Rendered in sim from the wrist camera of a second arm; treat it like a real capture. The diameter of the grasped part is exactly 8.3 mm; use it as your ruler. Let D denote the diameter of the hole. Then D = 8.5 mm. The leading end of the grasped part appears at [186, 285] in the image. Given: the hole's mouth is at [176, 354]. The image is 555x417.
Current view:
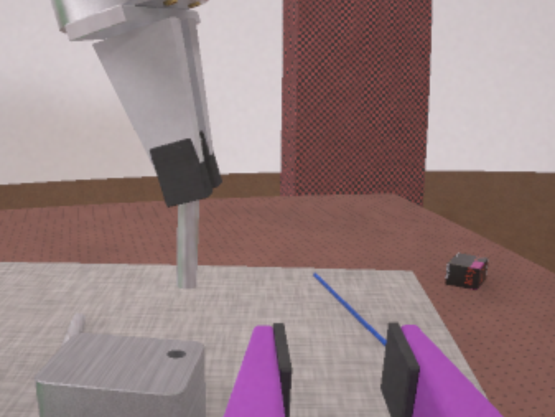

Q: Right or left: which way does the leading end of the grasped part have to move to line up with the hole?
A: Left
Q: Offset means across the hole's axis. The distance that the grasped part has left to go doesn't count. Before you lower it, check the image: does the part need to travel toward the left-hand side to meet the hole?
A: Yes
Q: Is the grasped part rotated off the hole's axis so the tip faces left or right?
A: Left
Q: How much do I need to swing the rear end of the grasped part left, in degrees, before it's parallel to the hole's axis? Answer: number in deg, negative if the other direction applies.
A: +2
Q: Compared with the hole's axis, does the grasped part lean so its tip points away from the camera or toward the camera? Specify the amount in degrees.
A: Away, 3°
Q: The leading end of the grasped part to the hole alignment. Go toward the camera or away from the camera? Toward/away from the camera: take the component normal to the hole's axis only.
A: Away
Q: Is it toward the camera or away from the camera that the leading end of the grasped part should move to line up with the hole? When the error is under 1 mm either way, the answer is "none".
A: Away
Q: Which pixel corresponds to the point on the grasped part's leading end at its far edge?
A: [186, 281]
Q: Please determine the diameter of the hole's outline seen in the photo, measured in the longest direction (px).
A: 20 px
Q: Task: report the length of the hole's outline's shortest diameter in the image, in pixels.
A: 8 px
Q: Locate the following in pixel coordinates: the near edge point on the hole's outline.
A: [176, 358]
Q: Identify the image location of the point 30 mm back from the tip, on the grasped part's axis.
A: [188, 213]
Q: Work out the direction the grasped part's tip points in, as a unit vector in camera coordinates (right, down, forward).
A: [-0.04, 0.93, 0.38]
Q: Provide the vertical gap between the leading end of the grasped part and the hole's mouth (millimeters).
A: 31.5 mm
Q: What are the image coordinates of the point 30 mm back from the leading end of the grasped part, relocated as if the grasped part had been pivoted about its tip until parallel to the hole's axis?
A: [185, 212]
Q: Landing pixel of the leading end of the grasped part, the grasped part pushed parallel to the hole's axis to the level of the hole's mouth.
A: [187, 356]
